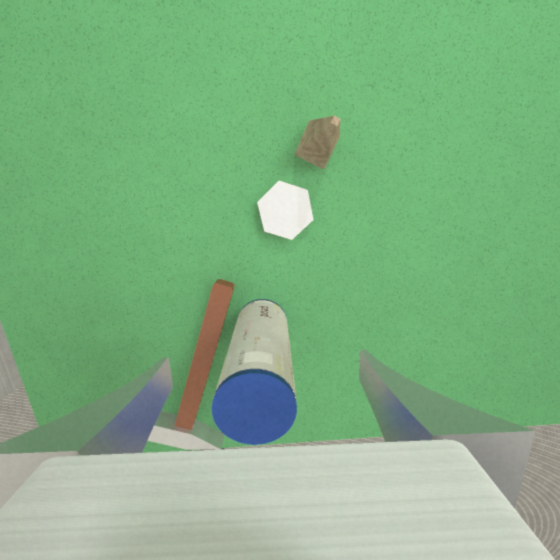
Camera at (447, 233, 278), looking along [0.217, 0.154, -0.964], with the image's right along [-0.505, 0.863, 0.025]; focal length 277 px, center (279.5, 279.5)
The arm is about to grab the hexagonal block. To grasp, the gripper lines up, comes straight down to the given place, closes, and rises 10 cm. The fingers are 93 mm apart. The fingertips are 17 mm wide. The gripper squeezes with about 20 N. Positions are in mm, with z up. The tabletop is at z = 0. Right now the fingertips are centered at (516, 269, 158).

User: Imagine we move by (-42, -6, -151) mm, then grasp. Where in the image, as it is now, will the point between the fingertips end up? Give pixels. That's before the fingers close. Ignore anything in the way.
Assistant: (285, 245)

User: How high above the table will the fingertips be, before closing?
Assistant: 8 mm

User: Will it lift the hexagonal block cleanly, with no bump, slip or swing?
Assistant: No.

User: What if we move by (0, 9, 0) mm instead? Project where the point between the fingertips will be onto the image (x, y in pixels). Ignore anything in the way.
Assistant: (280, 375)

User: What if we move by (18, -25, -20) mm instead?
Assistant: (213, 352)

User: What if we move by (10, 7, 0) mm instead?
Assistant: (267, 388)

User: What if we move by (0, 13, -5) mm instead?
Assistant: (287, 373)

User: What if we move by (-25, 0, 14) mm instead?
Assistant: (294, 341)

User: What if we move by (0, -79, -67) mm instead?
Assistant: (166, 261)

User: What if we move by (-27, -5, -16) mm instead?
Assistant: (284, 306)
